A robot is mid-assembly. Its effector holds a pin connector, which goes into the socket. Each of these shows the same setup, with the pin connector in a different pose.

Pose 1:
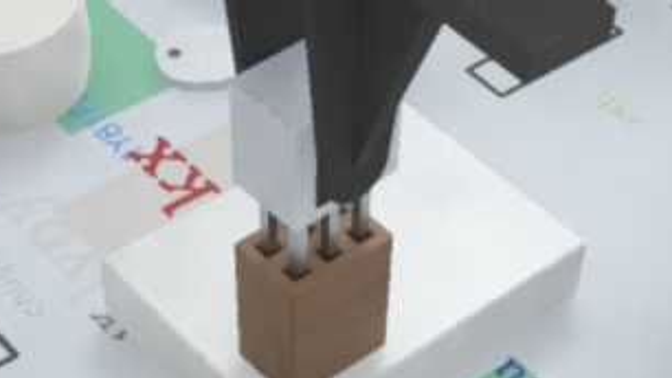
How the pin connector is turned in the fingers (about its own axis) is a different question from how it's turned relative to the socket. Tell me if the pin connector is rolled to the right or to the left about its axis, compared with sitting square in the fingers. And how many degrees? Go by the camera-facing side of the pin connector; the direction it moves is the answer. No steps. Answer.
2.8° right
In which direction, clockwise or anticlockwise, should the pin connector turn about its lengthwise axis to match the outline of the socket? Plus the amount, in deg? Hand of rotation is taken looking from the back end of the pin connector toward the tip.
1.9° clockwise
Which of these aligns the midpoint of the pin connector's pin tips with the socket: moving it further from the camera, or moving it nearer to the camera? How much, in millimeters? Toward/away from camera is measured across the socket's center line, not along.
0 mm
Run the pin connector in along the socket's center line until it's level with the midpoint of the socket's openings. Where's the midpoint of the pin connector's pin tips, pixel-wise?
[314, 239]
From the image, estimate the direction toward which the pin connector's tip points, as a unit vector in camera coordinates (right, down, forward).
[-0.06, 0.56, 0.83]

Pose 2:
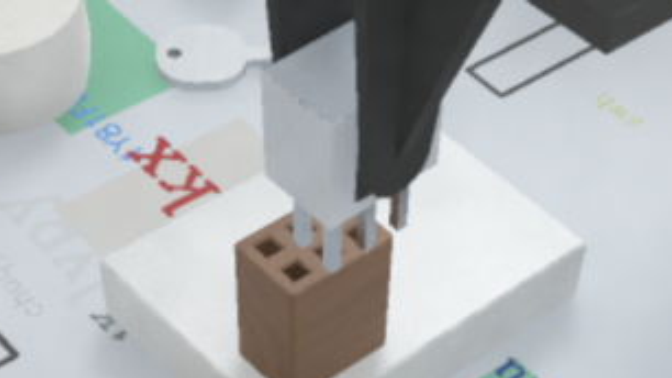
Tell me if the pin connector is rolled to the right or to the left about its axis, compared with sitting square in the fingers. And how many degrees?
0.0°
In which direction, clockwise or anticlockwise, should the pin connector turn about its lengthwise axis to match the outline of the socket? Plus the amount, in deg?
0.4° clockwise
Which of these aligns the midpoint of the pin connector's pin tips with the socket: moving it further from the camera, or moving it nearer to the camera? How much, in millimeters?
8 mm further
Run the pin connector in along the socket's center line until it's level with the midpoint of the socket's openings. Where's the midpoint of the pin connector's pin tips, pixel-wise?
[349, 271]
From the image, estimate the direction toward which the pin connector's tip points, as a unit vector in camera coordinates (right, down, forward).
[-0.05, 0.53, 0.85]

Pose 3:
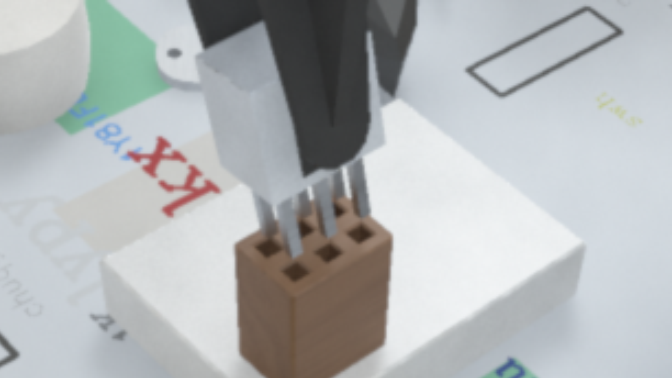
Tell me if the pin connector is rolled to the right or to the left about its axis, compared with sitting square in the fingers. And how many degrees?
4.7° left
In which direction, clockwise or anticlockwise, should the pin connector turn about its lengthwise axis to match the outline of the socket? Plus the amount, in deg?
4.3° anticlockwise
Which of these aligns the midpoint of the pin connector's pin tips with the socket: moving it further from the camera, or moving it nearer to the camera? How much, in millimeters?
0 mm
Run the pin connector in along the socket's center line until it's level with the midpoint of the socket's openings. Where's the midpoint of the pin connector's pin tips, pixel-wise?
[316, 238]
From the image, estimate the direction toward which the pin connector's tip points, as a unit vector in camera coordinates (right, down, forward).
[0.11, 0.63, 0.77]

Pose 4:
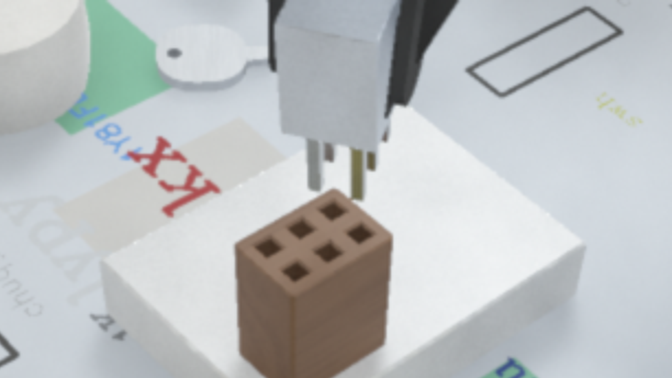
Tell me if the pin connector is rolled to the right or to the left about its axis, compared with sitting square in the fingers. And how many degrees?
0.2° right
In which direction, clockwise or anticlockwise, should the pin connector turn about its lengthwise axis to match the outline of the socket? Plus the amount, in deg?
32.3° clockwise
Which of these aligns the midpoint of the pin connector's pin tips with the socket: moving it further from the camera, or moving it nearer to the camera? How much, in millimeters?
5 mm nearer
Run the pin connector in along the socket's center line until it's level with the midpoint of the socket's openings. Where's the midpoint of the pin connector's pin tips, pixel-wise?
[347, 223]
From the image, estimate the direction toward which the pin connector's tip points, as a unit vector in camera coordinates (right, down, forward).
[-0.02, 0.53, 0.85]

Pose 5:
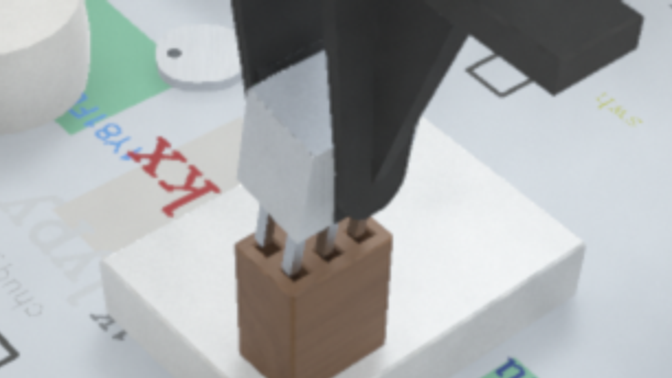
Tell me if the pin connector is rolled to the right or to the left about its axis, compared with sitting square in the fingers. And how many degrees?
0.0°
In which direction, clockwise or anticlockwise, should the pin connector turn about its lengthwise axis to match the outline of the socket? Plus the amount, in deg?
0.0°
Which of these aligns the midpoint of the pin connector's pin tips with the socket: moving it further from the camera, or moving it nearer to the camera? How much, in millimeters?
2 mm further
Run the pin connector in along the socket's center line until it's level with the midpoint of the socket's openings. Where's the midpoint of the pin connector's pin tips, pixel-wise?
[309, 245]
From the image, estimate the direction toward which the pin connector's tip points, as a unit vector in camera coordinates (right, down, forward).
[-0.18, 0.43, 0.88]

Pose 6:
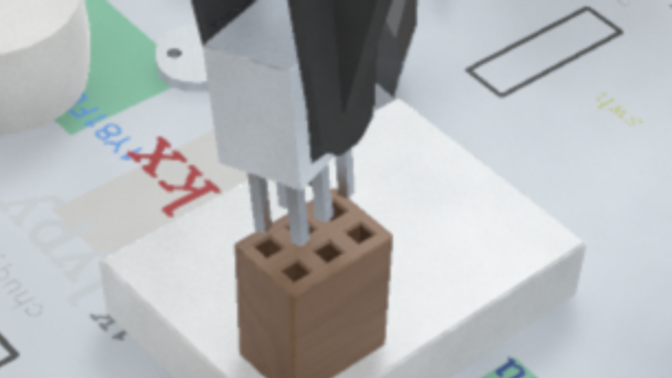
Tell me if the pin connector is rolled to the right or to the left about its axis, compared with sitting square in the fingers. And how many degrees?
9.0° right
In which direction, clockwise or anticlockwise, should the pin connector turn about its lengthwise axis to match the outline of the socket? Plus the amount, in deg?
17.6° clockwise
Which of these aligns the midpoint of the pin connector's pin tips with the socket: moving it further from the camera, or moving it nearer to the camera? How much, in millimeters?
2 mm further
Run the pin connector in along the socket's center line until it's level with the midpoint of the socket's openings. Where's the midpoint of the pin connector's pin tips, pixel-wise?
[305, 245]
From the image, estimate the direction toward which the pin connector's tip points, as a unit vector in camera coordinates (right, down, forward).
[0.03, 0.65, 0.76]

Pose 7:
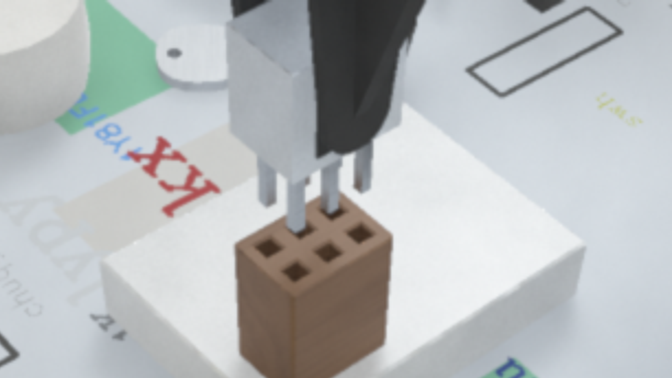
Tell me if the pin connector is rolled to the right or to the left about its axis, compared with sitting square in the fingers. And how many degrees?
0.0°
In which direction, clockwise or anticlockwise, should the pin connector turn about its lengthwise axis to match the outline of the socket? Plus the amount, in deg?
0.0°
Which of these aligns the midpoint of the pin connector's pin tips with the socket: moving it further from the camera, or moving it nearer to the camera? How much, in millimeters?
0 mm
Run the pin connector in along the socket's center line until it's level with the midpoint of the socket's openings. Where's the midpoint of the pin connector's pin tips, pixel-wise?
[314, 239]
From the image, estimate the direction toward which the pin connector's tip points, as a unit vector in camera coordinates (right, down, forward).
[-0.06, 0.56, 0.83]
